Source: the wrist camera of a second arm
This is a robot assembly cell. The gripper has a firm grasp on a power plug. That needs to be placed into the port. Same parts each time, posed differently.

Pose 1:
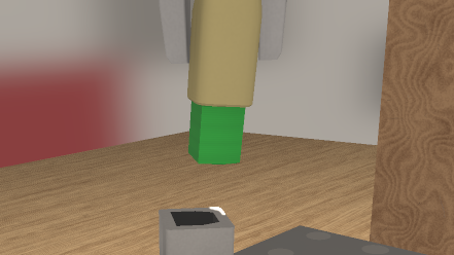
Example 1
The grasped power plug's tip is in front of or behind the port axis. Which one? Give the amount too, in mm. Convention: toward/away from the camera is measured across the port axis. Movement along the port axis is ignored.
behind, 3.4 mm

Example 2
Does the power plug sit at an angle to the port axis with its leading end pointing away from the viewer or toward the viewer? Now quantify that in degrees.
away, 1.3 deg

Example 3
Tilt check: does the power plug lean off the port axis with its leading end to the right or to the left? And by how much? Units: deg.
left, 3.3 deg

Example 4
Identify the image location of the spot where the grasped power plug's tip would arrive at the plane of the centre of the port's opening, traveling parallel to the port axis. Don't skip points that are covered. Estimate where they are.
(212, 214)

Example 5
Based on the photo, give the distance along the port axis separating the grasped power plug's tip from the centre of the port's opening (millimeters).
16.5 mm

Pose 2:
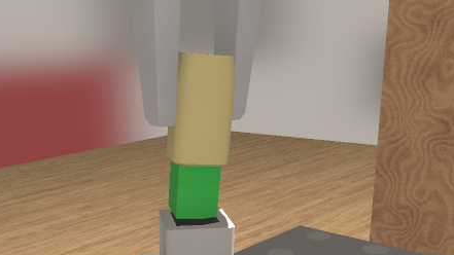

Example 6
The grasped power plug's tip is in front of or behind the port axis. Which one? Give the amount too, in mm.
behind, 3.7 mm

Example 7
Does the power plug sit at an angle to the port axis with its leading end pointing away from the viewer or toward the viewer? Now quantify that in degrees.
toward, 0.5 deg

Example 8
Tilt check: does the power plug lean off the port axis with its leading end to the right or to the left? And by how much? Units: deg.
left, 3.4 deg

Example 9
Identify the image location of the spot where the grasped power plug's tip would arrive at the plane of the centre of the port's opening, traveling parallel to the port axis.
(192, 214)

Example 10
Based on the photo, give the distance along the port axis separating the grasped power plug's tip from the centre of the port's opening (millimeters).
0.5 mm

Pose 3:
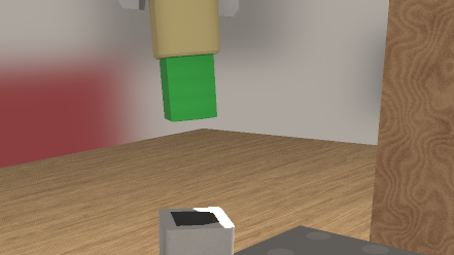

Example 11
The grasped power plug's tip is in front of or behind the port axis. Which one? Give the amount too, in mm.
in front, 1.6 mm

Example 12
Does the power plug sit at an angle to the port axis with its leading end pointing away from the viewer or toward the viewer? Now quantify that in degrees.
toward, 2.7 deg

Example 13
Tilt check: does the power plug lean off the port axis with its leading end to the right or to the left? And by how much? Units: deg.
right, 4.9 deg

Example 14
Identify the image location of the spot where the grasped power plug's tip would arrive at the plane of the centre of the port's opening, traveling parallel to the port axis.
(190, 219)

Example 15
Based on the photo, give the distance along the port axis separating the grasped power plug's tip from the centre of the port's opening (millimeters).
28.4 mm

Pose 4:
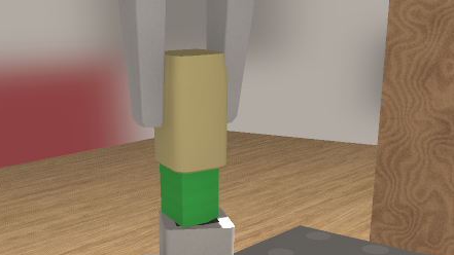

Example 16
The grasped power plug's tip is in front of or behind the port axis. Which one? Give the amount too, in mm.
in front, 1.8 mm

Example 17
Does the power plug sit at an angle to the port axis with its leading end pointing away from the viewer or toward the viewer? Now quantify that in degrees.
away, 4.7 deg

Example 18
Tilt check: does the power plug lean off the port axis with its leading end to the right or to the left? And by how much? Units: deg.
right, 1.3 deg

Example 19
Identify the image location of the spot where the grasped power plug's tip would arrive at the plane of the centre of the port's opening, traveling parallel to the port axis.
(191, 219)

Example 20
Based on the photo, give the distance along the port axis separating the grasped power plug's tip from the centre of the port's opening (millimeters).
1.1 mm
